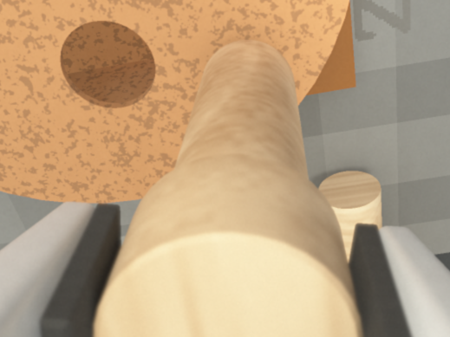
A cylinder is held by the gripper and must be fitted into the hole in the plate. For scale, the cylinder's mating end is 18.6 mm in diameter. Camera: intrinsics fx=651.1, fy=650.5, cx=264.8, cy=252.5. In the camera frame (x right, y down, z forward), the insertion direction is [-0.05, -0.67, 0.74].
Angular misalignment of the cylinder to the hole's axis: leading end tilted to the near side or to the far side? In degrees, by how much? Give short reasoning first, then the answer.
Leading end at [248, 87]
50 mm back along its center line: [240, 195]
If it were straight, that would be at [260, 255]
The difference has a component of 52.4 px to the near side
At about 5.68 px/mm, that's 52.4 / 5.68 = 9.2 mm
Its tail end leans asin(9.2 / 50) = 11° that way, so its leading end points to the far side
Answer: 11 degrees to the far side

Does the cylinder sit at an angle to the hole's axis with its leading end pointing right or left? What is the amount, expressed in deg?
5 degrees right
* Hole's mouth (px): [108, 66]
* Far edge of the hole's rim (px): [107, 107]
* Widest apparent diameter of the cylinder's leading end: 93 px
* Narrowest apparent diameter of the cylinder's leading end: 91 px
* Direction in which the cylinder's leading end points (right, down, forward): [0.00, -0.51, 0.86]
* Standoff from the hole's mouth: 6.5 mm
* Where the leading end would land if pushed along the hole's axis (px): [247, 72]
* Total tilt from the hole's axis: 12 degrees
